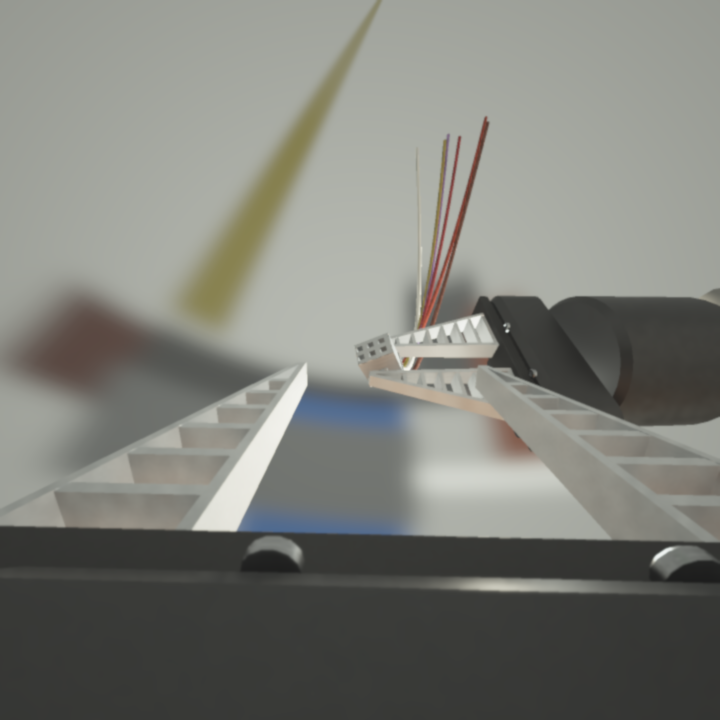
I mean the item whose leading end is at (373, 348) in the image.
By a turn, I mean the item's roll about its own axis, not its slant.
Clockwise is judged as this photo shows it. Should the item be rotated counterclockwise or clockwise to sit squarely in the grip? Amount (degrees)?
5 degrees clockwise
